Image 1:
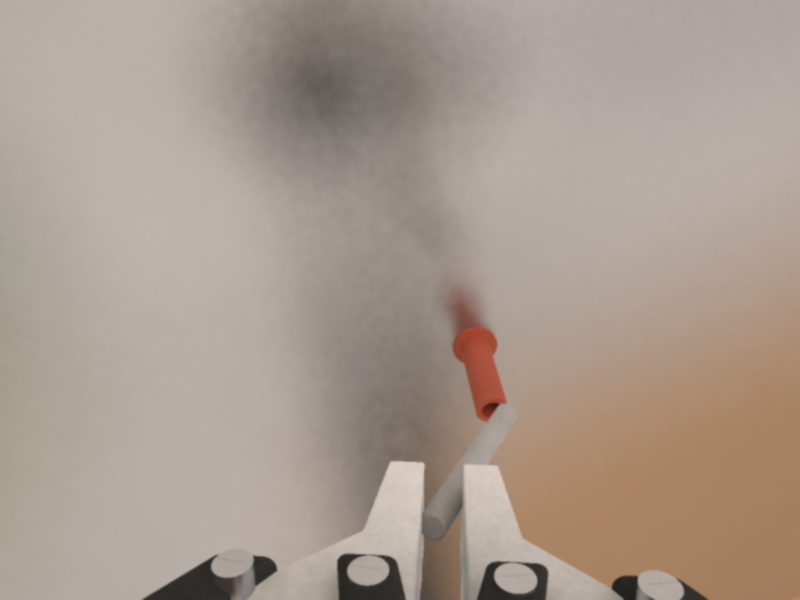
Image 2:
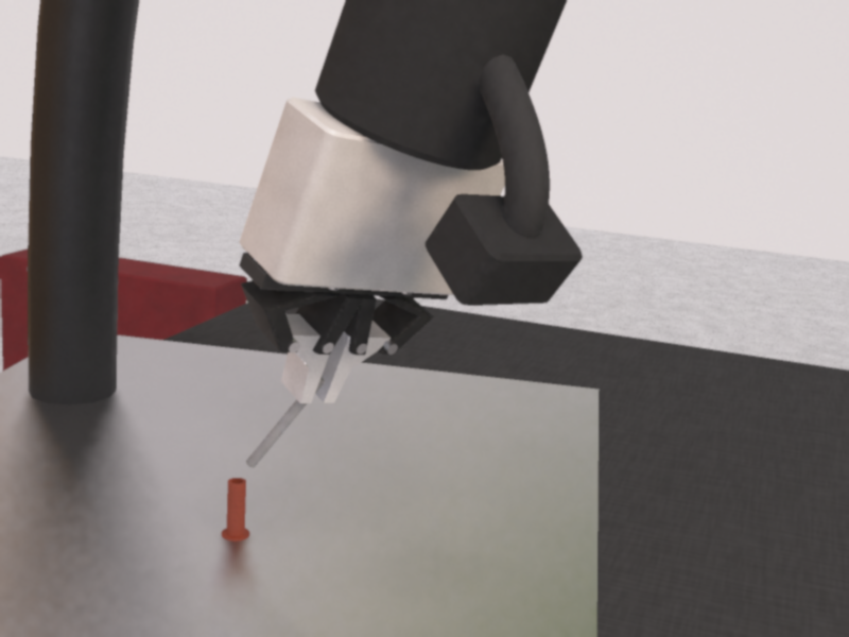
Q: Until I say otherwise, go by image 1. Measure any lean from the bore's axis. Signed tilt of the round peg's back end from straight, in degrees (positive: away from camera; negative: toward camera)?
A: -30°

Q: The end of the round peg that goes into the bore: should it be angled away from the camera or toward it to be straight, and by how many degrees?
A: Toward the camera, 30°

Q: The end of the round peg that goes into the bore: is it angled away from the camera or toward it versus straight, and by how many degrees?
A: Away from the camera, 30°

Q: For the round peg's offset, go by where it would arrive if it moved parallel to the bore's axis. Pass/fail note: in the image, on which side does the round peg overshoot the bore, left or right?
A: Right

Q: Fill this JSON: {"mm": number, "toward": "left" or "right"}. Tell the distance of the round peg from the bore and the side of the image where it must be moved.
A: {"mm": 3, "toward": "left"}

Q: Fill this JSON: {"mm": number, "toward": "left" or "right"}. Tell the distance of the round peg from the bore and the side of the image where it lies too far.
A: {"mm": 3, "toward": "right"}

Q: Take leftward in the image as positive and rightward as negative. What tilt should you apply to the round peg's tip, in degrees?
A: 19°

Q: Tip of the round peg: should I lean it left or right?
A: Left.

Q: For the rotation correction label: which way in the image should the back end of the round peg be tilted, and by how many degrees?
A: Right, 19°

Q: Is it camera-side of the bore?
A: Yes.

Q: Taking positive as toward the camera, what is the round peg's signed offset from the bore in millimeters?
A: +9 mm

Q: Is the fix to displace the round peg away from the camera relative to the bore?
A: Yes
